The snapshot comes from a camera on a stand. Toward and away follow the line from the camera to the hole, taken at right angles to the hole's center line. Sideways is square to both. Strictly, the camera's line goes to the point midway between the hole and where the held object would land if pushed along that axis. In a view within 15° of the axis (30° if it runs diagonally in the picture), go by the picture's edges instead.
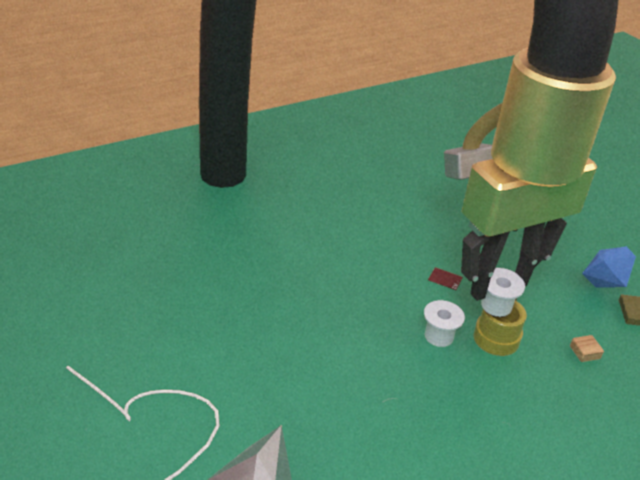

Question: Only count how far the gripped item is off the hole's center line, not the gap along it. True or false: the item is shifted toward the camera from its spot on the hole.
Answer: True

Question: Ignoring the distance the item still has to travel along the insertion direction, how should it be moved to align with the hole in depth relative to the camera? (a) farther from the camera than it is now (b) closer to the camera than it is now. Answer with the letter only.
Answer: a

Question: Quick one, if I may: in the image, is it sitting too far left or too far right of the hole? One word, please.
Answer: left

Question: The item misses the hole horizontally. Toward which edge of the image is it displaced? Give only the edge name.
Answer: left

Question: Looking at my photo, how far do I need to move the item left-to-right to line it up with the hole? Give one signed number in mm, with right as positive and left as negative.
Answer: +8.2 mm
